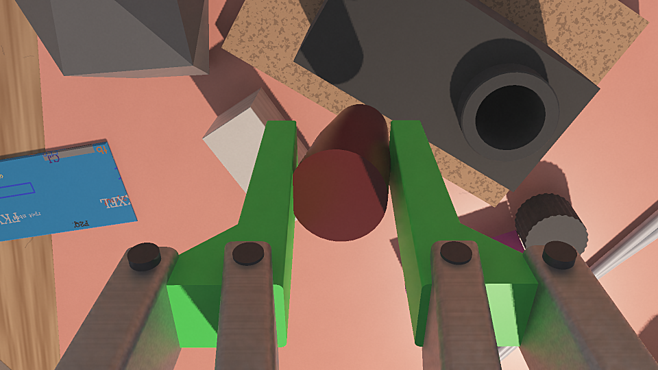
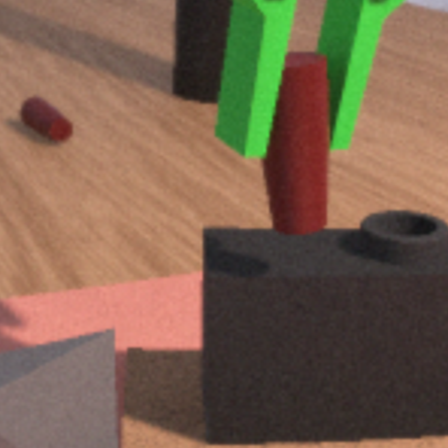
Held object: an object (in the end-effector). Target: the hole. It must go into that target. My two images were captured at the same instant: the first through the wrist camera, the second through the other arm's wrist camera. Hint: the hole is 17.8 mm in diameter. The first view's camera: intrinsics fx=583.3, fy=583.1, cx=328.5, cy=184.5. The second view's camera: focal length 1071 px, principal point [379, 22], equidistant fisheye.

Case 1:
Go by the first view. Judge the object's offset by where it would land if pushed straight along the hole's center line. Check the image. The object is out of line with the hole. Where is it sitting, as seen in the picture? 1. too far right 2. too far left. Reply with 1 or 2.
2
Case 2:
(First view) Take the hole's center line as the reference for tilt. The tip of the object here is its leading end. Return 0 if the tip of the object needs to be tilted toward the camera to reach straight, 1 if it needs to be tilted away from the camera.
0
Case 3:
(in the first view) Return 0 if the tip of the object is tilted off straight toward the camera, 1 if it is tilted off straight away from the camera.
1
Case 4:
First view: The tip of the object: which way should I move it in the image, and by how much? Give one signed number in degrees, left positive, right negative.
3°
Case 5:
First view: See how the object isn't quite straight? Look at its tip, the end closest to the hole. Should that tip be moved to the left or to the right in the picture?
Left
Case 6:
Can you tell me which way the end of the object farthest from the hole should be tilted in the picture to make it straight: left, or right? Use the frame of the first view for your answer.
Right
